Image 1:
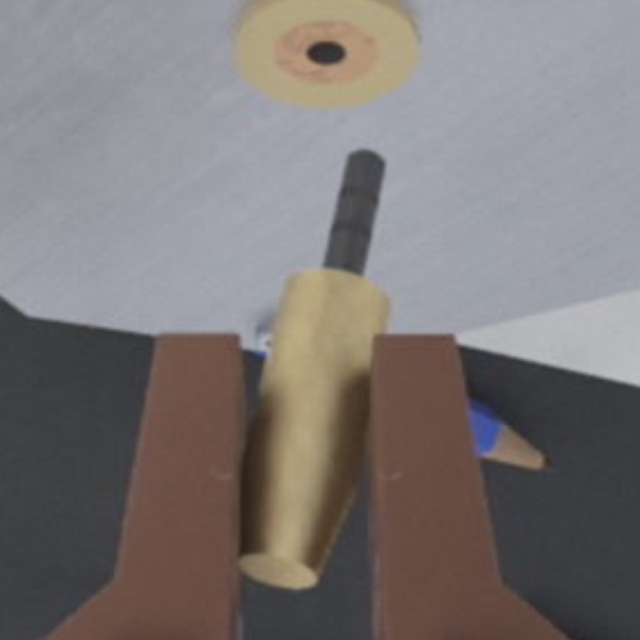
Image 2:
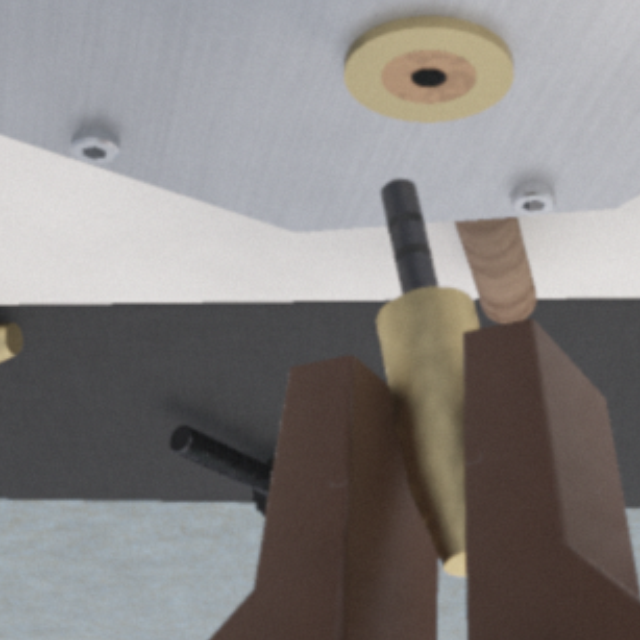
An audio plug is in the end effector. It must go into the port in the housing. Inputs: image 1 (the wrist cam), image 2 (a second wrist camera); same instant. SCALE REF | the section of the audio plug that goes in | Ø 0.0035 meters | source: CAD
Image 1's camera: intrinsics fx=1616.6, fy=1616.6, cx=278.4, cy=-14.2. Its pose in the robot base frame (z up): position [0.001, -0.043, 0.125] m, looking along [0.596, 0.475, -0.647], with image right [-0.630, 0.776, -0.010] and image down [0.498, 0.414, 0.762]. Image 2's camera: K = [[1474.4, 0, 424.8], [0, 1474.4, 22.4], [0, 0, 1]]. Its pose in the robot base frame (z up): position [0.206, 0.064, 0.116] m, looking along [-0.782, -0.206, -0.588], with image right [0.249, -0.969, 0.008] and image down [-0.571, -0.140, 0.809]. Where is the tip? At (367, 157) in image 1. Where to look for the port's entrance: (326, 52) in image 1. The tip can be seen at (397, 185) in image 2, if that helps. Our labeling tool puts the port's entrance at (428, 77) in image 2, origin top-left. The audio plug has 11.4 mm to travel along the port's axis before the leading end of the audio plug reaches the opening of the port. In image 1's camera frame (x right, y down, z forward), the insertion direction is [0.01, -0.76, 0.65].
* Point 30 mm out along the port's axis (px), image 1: (329, 353)
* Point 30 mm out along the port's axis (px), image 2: (432, 363)
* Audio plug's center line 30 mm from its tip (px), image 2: (462, 482)
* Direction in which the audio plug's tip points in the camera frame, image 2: [-0.19, -0.74, 0.64]
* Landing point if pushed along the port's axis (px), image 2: (397, 85)
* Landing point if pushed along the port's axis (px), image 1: (364, 52)

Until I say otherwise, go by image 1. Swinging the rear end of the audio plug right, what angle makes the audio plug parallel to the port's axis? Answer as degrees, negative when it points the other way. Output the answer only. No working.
12

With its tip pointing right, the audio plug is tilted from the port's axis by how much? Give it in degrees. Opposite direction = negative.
12
